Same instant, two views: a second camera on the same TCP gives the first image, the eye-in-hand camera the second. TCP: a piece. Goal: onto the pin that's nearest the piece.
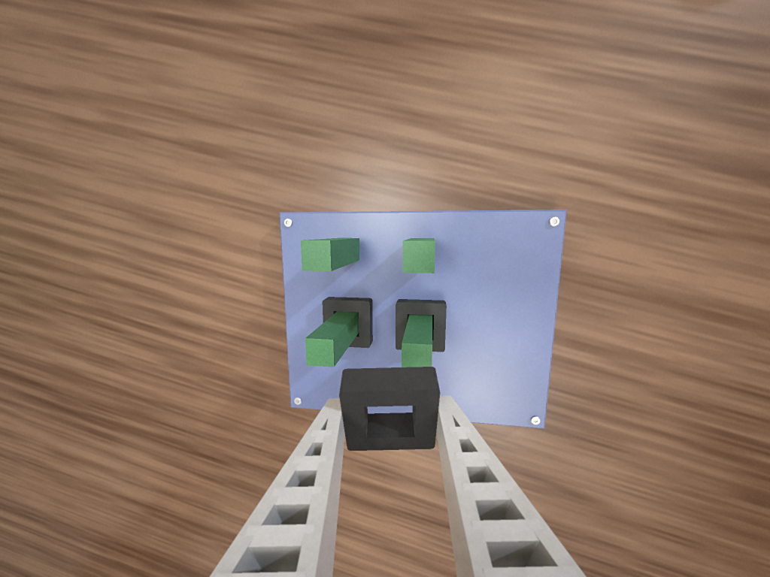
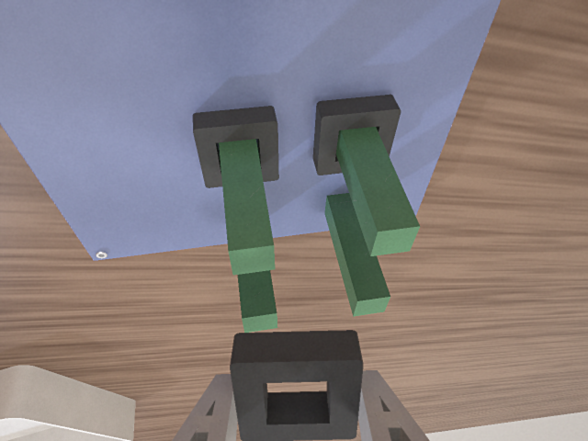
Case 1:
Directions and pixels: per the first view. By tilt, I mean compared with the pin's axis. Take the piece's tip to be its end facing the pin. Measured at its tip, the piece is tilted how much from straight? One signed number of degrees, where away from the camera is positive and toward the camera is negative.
-20°
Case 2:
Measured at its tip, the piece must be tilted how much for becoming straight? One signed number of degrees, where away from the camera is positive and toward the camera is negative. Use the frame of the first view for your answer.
+20°
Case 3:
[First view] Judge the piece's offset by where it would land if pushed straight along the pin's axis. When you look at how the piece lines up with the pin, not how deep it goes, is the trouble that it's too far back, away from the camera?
Yes
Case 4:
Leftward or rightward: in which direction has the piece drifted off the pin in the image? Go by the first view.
Leftward
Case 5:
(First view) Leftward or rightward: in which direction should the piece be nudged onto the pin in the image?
Rightward
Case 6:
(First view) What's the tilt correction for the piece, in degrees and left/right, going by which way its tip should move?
11° right
